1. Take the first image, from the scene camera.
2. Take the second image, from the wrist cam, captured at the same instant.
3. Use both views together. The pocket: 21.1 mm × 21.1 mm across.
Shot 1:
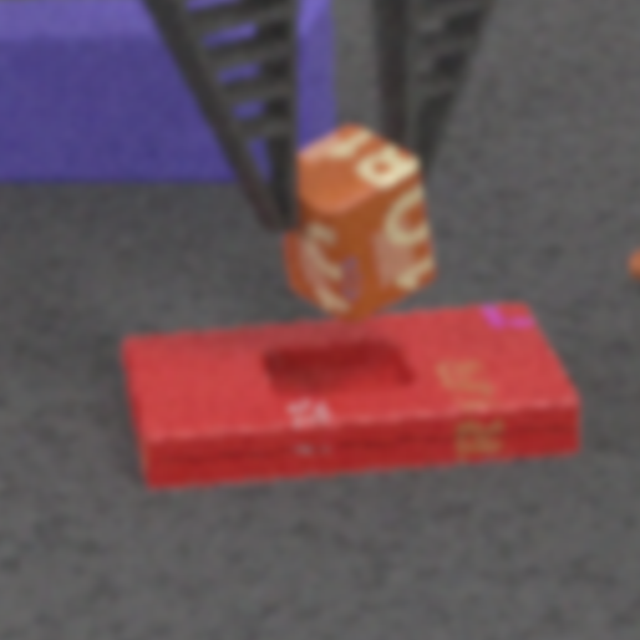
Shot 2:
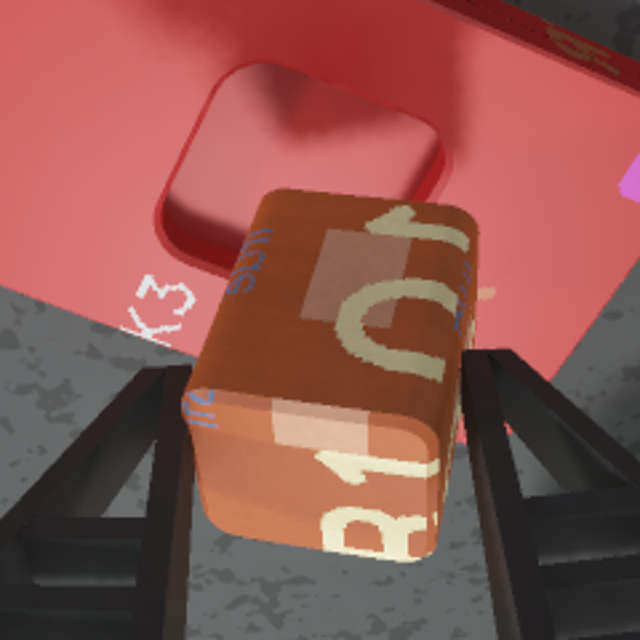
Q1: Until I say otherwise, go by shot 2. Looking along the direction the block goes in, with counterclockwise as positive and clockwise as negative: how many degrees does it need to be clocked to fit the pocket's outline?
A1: -27.7°
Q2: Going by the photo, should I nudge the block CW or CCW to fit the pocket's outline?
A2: Nudge it 27.7° CW.
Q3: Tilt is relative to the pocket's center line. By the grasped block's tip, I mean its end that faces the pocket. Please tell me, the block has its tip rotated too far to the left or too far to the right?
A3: Too far to the right.
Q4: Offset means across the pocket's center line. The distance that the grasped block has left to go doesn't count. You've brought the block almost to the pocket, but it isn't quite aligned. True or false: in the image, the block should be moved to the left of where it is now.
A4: True
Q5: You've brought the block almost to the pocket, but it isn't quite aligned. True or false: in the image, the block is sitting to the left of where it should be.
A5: False
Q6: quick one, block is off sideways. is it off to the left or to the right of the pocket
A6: to the right
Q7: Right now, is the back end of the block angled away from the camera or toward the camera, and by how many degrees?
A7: Away from the camera, 8.2 degrees
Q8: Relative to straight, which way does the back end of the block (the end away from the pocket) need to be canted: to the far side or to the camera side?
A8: Camera side
